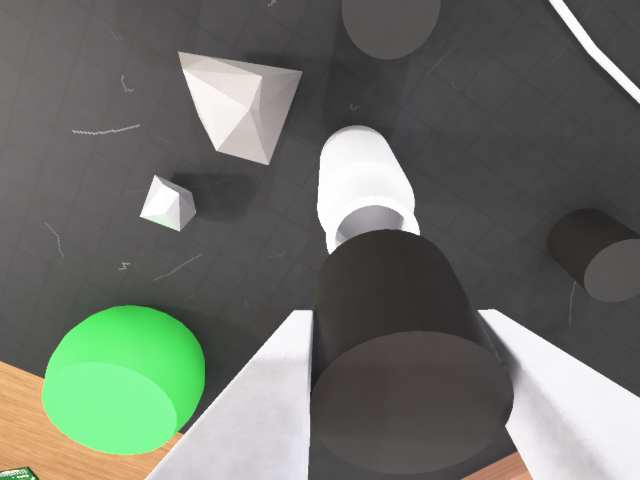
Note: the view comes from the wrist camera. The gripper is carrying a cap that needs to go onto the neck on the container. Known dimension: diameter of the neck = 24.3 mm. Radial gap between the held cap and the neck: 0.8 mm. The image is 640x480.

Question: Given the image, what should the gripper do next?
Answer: It's lined up and straight, so guide it straight on.
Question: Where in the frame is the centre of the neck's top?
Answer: [373, 240]
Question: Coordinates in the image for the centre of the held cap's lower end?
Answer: [383, 290]
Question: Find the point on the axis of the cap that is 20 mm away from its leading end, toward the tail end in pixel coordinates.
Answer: [398, 357]
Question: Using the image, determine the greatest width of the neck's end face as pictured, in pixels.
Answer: 90
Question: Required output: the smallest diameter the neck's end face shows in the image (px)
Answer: 79
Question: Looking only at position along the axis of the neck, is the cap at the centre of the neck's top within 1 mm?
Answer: no
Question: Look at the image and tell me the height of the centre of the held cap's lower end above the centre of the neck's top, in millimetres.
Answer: 22.8
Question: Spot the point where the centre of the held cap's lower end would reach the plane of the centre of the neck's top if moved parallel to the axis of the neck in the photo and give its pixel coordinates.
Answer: [373, 241]
